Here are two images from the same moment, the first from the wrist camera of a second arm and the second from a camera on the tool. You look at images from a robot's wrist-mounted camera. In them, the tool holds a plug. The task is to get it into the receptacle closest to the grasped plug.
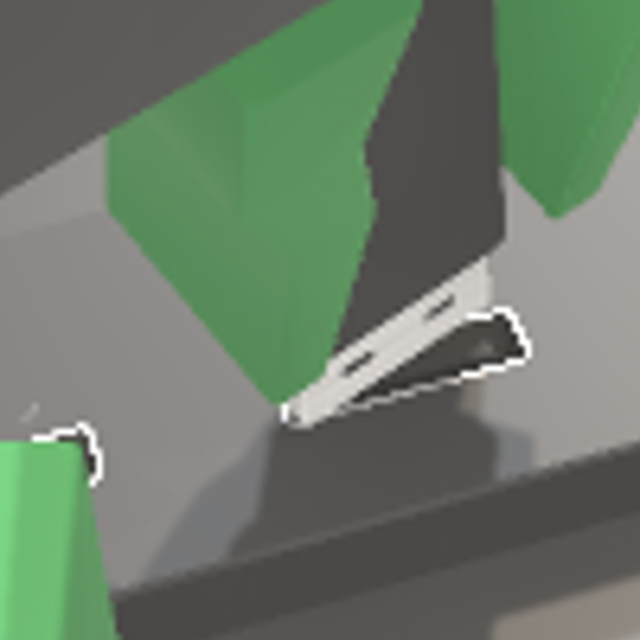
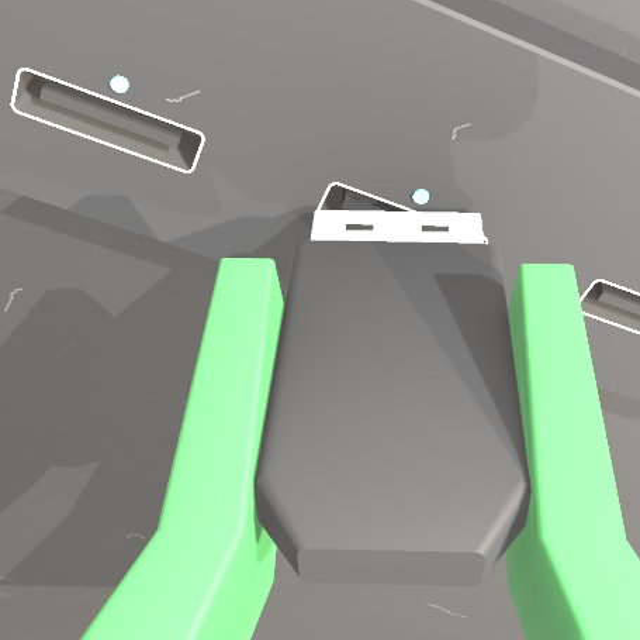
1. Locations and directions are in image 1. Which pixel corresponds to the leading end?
(382, 349)
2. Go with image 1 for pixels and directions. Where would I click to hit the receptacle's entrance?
(400, 366)
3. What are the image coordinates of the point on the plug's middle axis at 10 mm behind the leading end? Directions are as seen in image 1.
(374, 269)
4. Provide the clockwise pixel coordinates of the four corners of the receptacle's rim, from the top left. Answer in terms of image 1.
(272, 376), (507, 311), (528, 356), (290, 423)
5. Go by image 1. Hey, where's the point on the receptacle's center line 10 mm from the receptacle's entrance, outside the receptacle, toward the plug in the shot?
(392, 287)
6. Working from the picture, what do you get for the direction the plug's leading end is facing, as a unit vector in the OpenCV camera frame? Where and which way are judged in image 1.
[0.07, 0.68, 0.73]
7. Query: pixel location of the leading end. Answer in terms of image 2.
(397, 226)
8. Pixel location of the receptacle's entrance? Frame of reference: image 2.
(402, 228)
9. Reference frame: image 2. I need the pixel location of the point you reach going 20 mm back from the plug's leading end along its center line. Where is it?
(395, 337)
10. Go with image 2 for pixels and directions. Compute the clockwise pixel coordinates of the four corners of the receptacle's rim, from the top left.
(332, 182), (487, 239), (467, 270), (316, 216)
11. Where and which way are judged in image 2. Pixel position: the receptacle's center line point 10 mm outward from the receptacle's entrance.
(401, 278)
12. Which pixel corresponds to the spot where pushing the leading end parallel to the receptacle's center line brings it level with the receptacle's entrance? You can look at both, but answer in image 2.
(397, 219)
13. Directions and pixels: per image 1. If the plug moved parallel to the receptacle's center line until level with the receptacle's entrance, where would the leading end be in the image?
(384, 361)
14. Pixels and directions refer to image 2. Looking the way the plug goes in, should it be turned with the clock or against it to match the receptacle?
With it
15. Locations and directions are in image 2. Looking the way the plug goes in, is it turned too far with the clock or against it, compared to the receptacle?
Against it
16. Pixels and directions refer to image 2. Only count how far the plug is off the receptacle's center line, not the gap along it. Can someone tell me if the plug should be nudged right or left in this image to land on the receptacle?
It should be nudged right.
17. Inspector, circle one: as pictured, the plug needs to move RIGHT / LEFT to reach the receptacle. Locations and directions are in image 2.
Right
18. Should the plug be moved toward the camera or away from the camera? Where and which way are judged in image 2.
away from the camera
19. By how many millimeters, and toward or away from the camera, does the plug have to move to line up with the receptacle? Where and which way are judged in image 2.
1.5 mm away from the camera.
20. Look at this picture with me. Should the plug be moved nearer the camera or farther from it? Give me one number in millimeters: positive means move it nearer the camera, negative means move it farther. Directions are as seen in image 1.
+0.8 mm
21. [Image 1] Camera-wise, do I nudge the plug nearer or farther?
nearer
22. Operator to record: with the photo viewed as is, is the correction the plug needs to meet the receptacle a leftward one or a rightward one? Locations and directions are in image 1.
Rightward
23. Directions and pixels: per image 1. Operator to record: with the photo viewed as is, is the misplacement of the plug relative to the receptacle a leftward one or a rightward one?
Leftward
